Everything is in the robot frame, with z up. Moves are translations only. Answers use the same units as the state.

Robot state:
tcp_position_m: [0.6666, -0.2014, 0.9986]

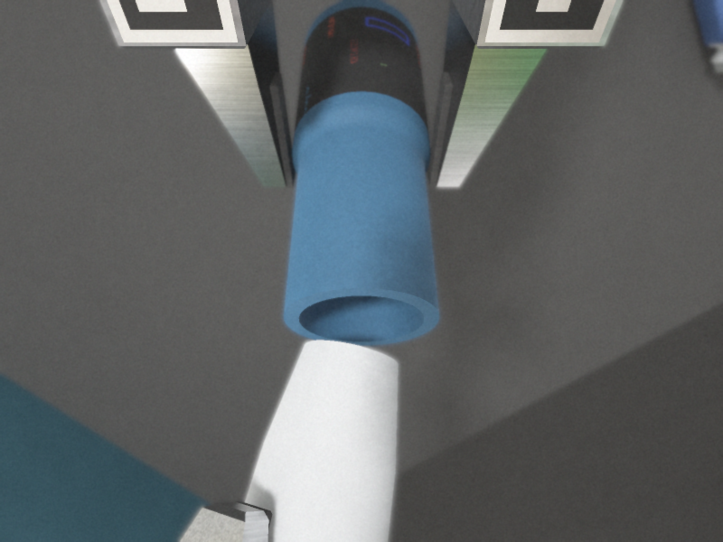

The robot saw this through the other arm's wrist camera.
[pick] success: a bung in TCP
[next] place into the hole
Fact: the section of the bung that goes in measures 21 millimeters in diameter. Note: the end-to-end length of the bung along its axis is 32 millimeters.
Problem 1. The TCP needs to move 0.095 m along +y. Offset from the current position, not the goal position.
[0.0000, 0.0950, 0.0000]
